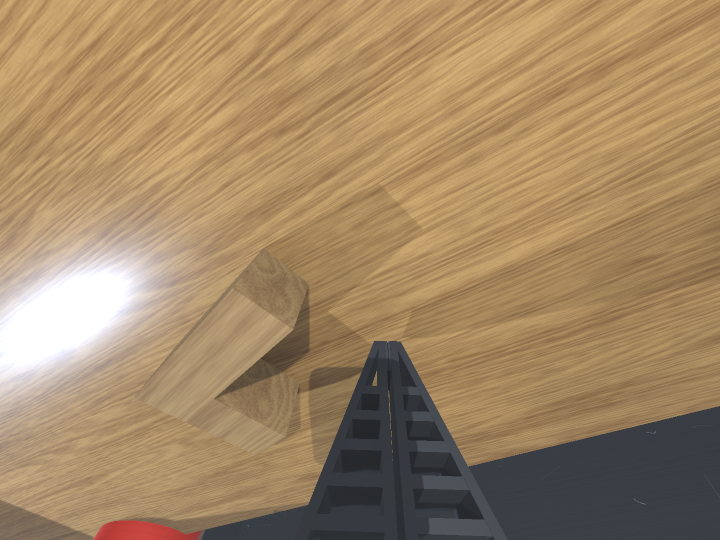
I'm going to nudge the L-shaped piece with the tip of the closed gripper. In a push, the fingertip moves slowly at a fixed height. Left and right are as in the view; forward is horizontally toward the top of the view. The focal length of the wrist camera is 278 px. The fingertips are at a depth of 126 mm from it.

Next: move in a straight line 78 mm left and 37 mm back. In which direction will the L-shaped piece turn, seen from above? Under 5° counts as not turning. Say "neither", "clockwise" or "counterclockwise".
clockwise

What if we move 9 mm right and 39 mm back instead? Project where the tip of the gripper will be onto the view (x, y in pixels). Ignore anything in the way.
[400, 406]
